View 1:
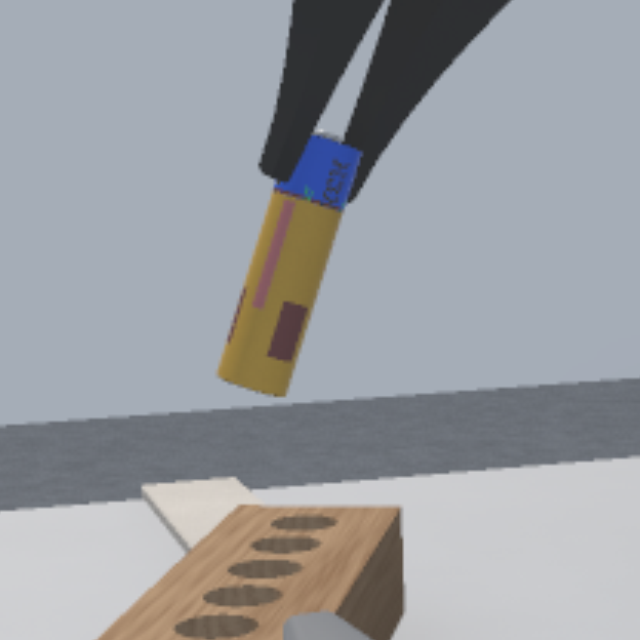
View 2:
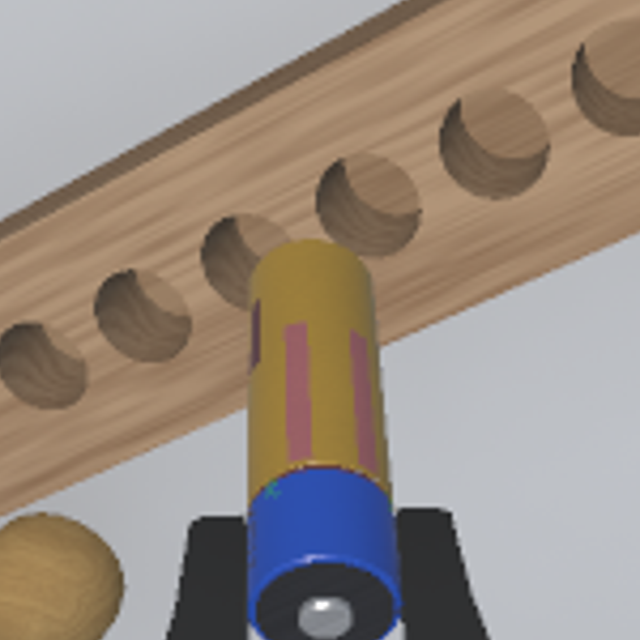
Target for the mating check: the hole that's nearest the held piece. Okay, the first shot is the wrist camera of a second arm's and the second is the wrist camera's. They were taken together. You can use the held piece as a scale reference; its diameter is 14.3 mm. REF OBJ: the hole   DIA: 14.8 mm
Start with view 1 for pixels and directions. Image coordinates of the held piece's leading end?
(250, 386)
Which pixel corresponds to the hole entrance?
(265, 568)
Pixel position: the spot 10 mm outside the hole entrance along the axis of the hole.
(263, 518)
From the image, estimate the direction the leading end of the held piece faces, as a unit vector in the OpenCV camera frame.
[-0.29, 0.95, 0.05]
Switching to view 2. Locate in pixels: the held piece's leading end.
(311, 289)
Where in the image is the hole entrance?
(368, 206)
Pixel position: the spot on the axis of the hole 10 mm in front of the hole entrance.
(351, 233)
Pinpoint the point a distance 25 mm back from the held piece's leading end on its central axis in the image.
(317, 433)
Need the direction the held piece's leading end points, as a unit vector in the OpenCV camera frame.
[-0.10, -0.72, 0.69]
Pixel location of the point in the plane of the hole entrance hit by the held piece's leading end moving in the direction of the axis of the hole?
(376, 185)
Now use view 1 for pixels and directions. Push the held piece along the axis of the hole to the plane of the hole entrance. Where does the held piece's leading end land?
(258, 565)
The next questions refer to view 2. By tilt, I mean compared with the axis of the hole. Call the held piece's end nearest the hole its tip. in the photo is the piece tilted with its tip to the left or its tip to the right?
left
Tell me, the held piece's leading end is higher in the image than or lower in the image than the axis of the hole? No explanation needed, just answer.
Higher
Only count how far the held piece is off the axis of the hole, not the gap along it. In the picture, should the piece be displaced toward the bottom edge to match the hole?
Yes
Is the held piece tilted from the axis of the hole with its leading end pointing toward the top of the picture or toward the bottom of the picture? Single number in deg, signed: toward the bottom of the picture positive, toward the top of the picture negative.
-13
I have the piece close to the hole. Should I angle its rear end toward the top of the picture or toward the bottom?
Top
